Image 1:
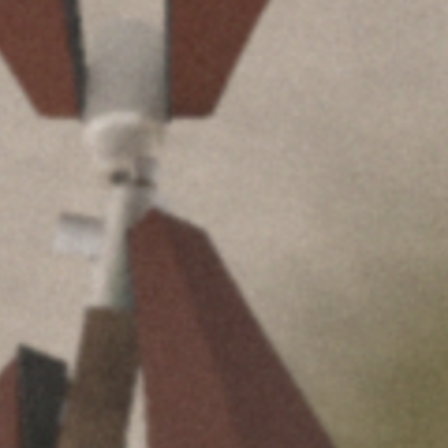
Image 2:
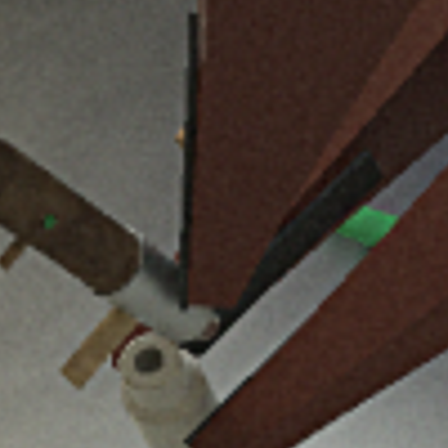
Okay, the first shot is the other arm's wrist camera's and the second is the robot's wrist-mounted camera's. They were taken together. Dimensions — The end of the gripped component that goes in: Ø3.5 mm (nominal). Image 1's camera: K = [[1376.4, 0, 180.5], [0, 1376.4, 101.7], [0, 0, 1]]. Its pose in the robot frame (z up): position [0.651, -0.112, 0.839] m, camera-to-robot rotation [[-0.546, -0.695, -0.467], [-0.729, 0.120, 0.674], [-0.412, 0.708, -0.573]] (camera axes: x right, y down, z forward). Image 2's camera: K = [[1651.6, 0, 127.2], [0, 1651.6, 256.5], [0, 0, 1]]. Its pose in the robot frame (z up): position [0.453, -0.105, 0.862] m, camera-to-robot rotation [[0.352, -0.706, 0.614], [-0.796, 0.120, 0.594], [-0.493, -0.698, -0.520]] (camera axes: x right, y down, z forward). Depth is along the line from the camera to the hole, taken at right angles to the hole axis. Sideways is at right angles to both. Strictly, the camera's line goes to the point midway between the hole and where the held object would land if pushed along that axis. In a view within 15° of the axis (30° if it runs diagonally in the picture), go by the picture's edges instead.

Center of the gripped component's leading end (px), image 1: (147, 160)
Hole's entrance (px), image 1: (123, 178)
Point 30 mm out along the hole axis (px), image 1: (116, 391)
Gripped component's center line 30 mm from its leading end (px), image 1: (99, 405)
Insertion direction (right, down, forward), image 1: [0.00, -0.76, 0.64]
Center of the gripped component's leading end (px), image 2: (207, 327)
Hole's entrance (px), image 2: (149, 360)
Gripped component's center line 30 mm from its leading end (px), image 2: (56, 221)
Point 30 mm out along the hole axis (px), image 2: (78, 228)
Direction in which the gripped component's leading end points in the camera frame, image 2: [0.56, 0.40, 0.72]
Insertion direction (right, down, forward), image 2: [0.26, 0.51, 0.82]
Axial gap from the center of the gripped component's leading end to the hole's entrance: 2.8 mm
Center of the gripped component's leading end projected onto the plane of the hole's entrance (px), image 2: (212, 338)
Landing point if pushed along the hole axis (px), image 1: (148, 142)
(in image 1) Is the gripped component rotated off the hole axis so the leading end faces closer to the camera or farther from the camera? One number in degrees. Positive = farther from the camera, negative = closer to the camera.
-17.4
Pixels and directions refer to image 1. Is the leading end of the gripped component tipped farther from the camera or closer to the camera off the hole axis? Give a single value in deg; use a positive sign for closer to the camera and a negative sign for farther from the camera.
17.4
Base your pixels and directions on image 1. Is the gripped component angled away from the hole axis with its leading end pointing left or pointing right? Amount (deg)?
Right, 9.1°
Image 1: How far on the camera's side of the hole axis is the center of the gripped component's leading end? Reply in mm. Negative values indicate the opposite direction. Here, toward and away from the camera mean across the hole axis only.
7.5
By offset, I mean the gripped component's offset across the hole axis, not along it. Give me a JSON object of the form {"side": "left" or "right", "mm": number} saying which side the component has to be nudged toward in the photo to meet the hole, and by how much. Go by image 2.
{"side": "left", "mm": 8.0}
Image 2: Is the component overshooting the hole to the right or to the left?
right
